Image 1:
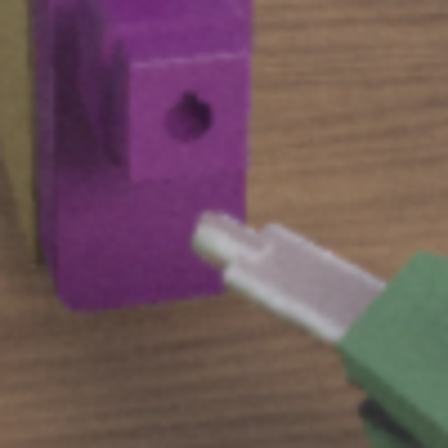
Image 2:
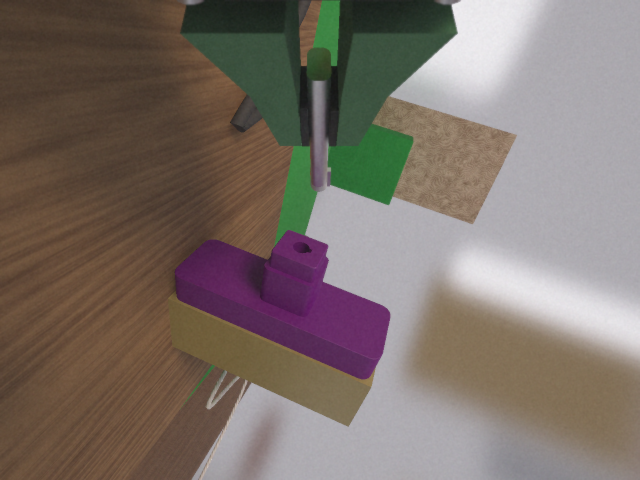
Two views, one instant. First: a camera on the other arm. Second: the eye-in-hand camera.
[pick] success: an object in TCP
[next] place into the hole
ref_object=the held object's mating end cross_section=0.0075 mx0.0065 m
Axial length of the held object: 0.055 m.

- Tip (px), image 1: (209, 234)
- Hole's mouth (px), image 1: (188, 120)
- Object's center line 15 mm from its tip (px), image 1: (295, 282)
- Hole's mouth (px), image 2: (301, 247)
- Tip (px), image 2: (319, 184)
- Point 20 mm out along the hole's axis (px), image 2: (309, 209)
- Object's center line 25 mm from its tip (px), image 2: (319, 144)
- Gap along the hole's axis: 2.93 cm
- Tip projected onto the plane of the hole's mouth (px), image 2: (305, 242)
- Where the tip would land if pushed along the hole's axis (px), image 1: (161, 121)

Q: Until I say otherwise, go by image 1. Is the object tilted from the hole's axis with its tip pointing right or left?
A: Left

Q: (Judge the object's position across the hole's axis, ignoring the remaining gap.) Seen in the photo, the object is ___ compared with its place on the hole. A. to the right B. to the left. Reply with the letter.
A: B

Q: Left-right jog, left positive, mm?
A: -3.7 mm

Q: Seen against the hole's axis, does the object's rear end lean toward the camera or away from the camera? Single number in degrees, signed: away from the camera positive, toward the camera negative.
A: +13

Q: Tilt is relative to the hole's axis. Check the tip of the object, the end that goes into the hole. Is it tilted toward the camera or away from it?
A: Toward the camera

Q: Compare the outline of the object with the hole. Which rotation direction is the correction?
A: Clockwise

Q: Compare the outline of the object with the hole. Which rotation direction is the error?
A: Counterclockwise

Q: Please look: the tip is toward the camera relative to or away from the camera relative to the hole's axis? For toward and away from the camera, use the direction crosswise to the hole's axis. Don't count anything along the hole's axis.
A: Toward

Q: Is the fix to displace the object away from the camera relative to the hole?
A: Yes

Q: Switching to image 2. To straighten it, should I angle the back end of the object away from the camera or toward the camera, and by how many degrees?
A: Away from the camera, 32 degrees

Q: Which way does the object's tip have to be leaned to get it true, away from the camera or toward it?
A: Toward
